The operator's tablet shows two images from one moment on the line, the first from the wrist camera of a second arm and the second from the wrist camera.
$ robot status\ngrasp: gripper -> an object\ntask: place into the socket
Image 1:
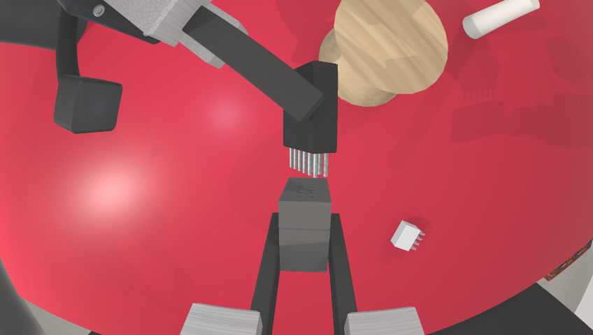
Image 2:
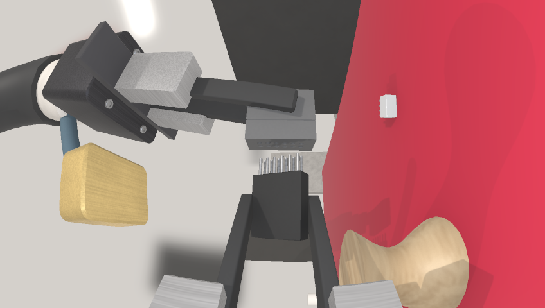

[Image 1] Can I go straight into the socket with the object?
No. Turn the object 29 degrees clockwise, as seen from its tail end. Then push it straight in.
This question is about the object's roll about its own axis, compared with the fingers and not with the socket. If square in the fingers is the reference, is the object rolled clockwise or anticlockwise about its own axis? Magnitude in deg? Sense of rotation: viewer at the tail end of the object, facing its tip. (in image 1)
Anticlockwise, 29 degrees
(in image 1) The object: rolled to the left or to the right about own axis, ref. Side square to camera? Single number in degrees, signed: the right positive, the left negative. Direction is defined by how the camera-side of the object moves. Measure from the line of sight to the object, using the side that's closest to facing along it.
27
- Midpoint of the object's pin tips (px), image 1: x=306, y=171
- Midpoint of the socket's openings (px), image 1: x=306, y=187
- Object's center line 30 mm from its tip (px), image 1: x=308, y=79
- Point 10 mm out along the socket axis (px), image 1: x=307, y=158
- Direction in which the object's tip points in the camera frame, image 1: [-0.01, 0.98, 0.20]
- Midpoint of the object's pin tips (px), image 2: x=280, y=157
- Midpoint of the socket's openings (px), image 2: x=280, y=144
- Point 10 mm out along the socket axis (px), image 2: x=280, y=167
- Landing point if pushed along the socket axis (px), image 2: x=280, y=144
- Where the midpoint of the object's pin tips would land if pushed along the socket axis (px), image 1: x=306, y=187
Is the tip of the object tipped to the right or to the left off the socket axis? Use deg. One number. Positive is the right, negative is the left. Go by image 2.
0
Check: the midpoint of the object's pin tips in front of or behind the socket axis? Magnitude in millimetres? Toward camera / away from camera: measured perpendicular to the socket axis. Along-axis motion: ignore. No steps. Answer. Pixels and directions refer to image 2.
0 mm
